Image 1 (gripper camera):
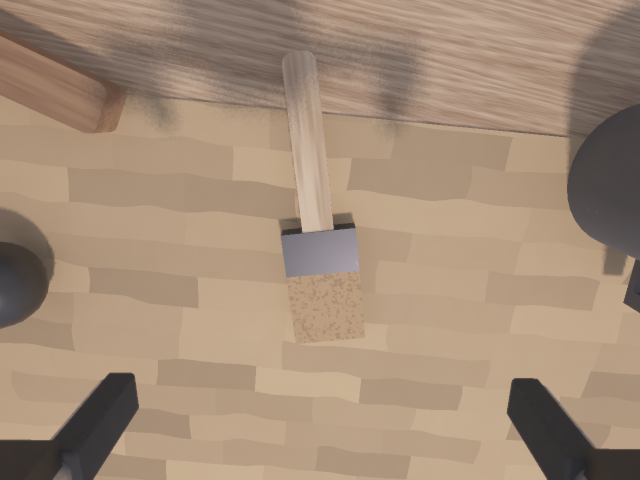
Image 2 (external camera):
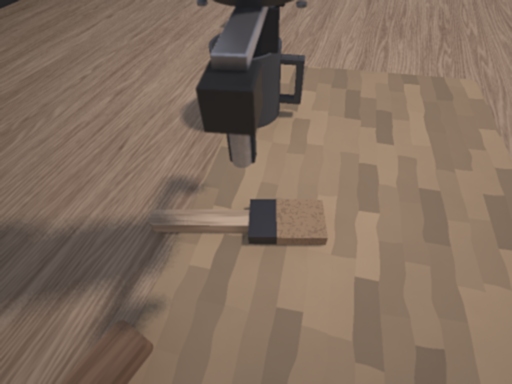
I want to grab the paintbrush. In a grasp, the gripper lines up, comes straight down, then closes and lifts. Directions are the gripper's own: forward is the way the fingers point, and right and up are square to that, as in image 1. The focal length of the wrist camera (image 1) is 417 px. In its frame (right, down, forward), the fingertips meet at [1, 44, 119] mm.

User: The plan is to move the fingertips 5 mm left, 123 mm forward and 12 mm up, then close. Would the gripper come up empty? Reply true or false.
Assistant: true

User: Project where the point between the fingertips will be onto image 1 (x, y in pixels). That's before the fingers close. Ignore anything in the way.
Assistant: [314, 235]

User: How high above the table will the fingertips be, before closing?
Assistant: 18 mm

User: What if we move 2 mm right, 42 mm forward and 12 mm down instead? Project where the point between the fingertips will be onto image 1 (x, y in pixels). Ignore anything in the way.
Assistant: [328, 351]

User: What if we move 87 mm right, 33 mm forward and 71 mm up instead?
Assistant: [602, 135]

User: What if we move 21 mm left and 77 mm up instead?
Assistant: [233, 111]

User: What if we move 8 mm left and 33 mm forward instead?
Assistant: [301, 335]
